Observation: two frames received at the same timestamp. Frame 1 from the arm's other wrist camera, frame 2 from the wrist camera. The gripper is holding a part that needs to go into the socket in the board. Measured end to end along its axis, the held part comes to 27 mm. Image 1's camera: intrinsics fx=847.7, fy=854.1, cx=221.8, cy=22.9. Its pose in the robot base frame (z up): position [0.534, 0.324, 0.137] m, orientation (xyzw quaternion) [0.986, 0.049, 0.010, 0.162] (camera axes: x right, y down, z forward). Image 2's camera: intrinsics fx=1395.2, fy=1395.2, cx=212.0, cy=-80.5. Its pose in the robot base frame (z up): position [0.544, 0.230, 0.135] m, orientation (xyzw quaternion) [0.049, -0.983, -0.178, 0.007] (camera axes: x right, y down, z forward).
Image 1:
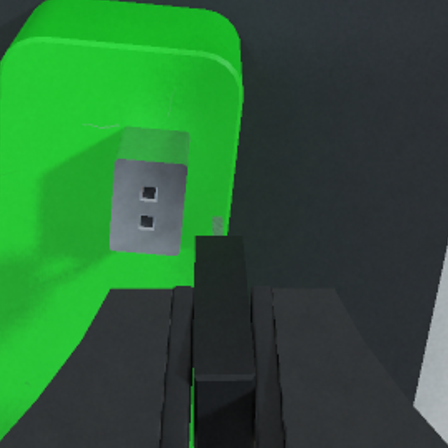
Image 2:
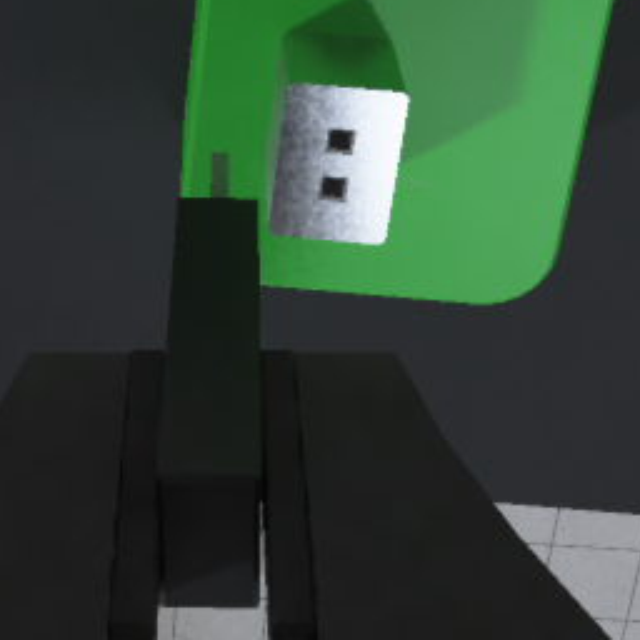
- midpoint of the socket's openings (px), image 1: (147, 208)
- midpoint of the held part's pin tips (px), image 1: (217, 236)
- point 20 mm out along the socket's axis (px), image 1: (129, 333)
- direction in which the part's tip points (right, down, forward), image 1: [-0.02, -0.26, 0.97]
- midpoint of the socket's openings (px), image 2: (337, 165)
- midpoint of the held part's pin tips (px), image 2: (220, 183)
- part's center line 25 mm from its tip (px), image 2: (210, 507)
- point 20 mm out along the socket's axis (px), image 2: (368, 368)
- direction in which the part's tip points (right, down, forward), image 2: [0.02, -0.41, 0.91]
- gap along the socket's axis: 3.9 mm
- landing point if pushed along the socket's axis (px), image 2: (220, 151)
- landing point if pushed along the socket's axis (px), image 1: (217, 216)

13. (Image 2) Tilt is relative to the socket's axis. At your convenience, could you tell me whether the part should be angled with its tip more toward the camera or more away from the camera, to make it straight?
Away

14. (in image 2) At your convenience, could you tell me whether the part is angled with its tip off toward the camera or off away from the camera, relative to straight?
Toward

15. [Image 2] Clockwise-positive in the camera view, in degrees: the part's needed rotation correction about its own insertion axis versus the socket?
6°

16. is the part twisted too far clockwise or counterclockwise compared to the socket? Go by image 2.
counterclockwise

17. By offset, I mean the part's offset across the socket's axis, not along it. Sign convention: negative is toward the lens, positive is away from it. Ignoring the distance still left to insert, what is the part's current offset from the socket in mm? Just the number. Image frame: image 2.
-1.6

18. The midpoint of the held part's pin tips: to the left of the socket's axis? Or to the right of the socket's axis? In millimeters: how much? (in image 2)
left, 7.4 mm

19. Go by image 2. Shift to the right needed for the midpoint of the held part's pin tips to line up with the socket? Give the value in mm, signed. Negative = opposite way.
+7.4

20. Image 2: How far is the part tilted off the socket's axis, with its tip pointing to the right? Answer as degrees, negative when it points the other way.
+1

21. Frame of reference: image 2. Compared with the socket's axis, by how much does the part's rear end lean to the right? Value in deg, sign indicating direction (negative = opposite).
-1
